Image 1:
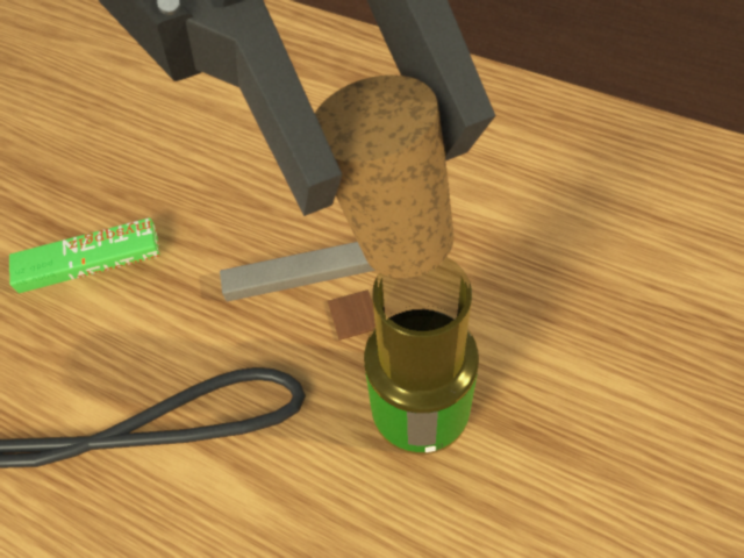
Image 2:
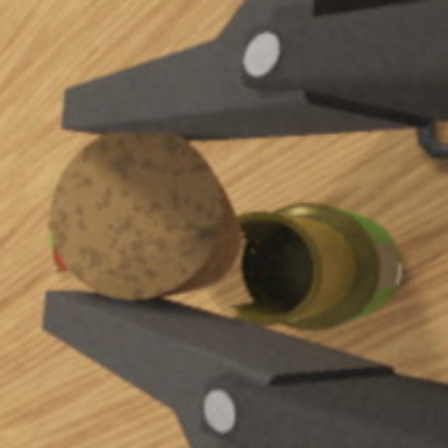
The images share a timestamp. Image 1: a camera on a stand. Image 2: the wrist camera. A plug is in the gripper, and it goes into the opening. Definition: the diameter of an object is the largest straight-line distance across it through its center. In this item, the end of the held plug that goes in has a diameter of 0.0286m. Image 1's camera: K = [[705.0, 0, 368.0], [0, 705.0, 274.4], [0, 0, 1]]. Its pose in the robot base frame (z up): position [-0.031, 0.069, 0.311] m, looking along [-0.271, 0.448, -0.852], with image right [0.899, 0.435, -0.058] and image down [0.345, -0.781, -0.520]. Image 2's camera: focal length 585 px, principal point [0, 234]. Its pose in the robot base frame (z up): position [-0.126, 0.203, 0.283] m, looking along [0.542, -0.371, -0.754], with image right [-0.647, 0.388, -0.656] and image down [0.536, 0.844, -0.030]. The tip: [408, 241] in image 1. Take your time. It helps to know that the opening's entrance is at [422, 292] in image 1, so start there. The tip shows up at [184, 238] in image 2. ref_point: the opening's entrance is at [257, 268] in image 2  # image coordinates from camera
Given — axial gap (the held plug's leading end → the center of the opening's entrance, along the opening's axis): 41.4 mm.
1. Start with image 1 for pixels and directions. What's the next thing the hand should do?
Tilt the plug's back end 10.2° to the right and 7.3° toward the viewer, pivoting on its tip. Shift the plug 4.2 mm to the right and 7.7 mm away from the viewer. Then push it straight in.
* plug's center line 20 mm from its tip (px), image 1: [393, 191]
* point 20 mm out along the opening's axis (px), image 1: [422, 259]
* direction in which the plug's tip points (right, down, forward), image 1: [0.23, 0.61, 0.76]
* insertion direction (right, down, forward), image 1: [0.06, 0.52, 0.85]
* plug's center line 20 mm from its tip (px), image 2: [164, 228]
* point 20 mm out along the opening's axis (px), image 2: [233, 269]
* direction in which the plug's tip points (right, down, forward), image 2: [0.49, 0.11, 0.87]
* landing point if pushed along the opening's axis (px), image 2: [243, 241]
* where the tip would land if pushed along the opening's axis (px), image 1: [409, 312]
